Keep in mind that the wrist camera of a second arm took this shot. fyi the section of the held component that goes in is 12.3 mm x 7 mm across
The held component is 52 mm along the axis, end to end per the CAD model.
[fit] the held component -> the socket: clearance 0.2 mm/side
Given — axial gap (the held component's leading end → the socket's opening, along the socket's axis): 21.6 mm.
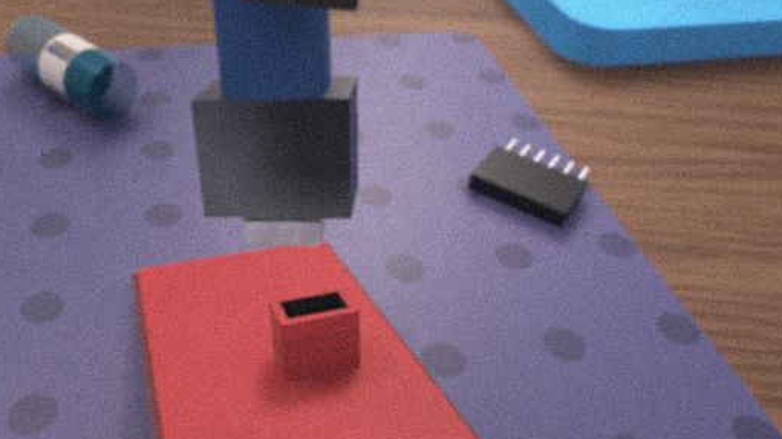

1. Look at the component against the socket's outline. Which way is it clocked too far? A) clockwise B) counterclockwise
A
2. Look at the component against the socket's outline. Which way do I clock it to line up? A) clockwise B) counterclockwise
B
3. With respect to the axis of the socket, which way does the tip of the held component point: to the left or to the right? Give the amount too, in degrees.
0°
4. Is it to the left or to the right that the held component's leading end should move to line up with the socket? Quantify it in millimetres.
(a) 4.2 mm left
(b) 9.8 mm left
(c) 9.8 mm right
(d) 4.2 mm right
d
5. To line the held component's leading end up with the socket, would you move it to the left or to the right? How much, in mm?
4.2 mm right
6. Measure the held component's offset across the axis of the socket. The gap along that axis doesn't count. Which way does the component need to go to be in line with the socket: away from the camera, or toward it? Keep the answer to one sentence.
It needs to go away from the camera.
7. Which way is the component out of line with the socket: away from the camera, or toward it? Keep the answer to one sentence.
It is out of line toward the camera.
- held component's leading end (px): (287, 237)
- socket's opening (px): (313, 304)
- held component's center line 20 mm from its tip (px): (279, 119)
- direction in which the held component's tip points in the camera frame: [0.05, 0.89, 0.46]
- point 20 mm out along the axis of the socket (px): (309, 212)
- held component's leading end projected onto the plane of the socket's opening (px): (293, 345)
